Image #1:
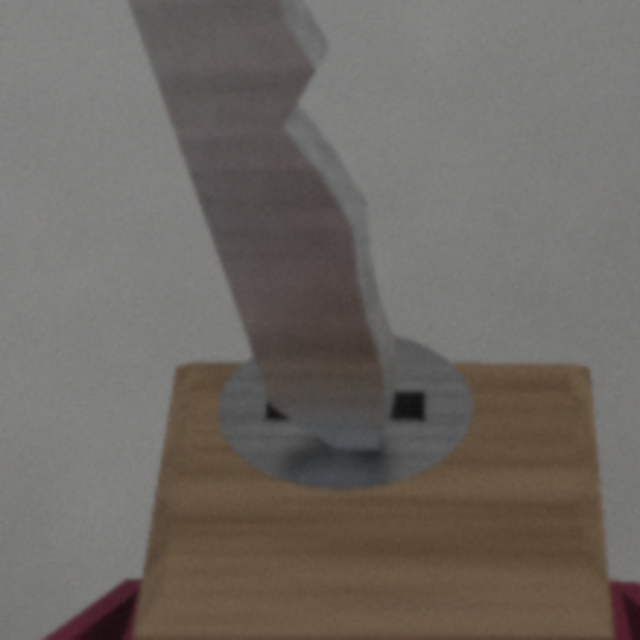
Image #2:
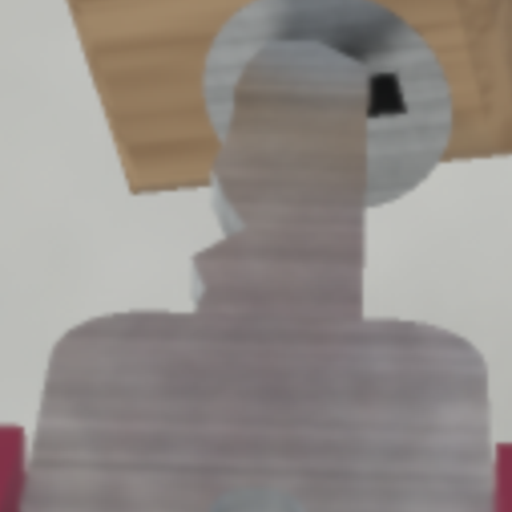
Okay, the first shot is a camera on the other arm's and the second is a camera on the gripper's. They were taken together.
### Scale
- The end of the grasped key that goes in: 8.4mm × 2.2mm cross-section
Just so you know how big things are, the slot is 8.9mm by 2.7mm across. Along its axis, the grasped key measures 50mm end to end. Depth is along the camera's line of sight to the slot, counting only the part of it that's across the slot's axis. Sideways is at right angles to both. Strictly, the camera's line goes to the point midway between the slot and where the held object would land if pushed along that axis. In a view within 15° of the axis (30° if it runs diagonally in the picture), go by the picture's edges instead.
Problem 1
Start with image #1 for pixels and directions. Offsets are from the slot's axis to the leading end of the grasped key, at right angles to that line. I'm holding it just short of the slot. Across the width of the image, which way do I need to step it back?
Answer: To the left.
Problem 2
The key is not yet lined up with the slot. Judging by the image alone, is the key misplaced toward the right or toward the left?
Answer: Toward the right
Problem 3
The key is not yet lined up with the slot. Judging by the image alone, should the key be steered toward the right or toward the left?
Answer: Toward the left
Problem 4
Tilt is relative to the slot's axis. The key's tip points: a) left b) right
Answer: b
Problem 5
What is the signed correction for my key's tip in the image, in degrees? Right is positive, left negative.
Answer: -12.5°
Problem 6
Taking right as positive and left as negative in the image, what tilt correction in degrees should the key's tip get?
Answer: -12.5°
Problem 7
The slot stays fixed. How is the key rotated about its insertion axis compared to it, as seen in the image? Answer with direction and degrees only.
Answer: clockwise 15.8 degrees
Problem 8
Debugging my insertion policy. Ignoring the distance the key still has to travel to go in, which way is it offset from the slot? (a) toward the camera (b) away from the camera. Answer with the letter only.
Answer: a
